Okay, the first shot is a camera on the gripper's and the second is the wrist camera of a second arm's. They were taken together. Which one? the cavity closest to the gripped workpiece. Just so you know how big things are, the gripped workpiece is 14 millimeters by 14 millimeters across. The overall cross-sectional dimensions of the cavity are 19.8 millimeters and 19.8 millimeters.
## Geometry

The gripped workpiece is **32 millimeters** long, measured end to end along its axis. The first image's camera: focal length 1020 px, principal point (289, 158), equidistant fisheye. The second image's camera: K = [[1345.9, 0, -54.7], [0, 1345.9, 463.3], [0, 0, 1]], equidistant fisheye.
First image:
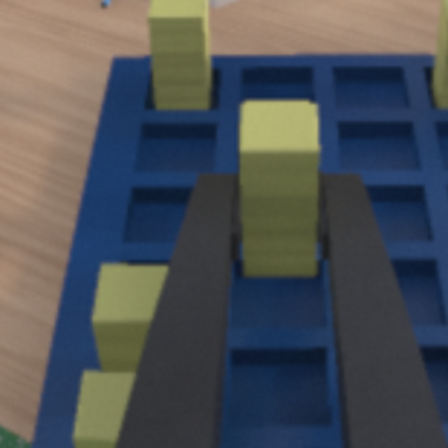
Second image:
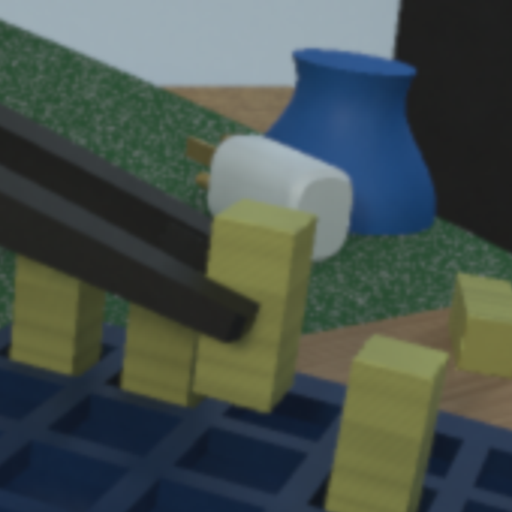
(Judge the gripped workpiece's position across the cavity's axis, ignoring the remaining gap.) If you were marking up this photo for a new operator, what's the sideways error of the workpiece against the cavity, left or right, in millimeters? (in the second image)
Left, 2 mm
